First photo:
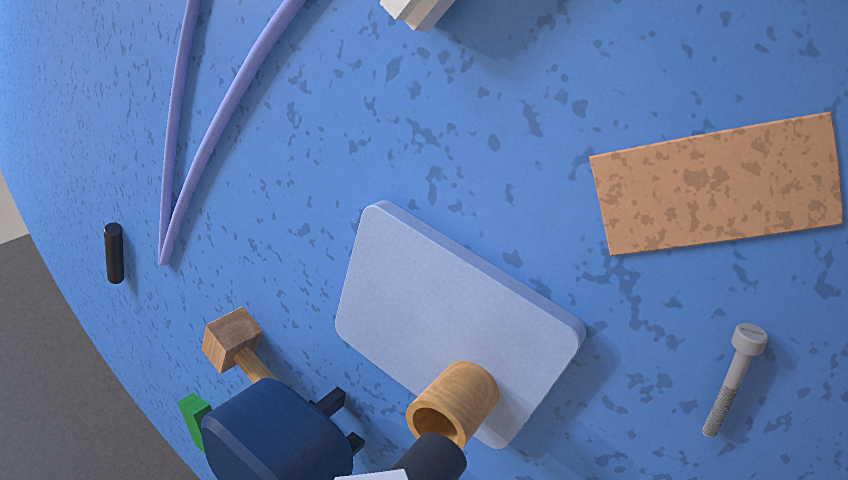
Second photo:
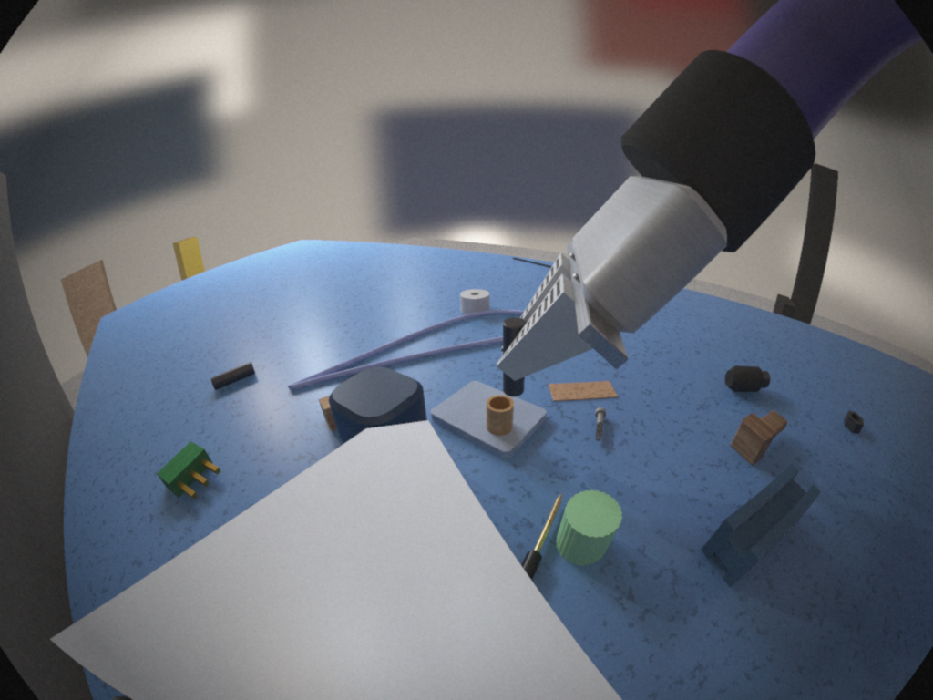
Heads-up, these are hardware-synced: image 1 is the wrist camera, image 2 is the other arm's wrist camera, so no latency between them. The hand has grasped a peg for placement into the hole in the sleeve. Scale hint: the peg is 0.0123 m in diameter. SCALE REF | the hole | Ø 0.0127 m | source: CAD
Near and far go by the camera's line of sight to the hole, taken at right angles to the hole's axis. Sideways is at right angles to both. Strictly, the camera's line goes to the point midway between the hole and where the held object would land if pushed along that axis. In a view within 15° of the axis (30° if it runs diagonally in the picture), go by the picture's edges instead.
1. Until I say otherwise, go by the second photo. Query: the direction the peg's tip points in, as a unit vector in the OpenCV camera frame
[0.06, 0.86, 0.51]
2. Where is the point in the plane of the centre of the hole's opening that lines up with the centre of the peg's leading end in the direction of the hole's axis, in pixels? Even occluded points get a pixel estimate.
(512, 402)
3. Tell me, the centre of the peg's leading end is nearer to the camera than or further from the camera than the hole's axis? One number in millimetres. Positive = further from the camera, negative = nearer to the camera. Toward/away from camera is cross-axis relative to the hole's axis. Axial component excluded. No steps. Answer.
1.5
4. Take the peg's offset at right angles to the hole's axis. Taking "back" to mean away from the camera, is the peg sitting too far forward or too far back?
too far back
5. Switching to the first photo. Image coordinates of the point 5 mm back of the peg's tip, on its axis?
(431, 467)
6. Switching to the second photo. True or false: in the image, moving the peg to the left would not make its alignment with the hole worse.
True
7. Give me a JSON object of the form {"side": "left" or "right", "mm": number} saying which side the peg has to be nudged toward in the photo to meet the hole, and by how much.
{"side": "left", "mm": 7.6}
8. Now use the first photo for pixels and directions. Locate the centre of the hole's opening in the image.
(434, 428)
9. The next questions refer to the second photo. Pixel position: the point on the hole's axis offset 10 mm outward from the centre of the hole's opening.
(500, 389)
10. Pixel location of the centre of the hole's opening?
(500, 403)
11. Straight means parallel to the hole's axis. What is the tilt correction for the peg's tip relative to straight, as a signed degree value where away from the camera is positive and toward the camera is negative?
-2°
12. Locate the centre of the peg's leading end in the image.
(513, 391)
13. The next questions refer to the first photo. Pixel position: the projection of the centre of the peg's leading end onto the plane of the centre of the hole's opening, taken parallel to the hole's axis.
(461, 430)
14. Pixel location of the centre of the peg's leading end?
(443, 451)
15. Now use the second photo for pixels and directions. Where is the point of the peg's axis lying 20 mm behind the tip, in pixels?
(514, 362)
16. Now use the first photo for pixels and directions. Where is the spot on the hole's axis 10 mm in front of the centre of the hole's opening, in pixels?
(411, 454)
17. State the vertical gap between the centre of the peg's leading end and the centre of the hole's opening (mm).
8.0
